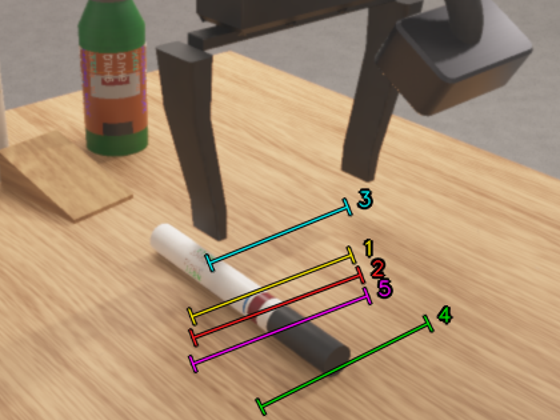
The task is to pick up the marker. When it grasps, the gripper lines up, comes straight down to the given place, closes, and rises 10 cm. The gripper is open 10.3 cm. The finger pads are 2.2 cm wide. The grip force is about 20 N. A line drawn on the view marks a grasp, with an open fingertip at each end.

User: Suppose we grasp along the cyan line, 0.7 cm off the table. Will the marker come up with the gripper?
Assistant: No
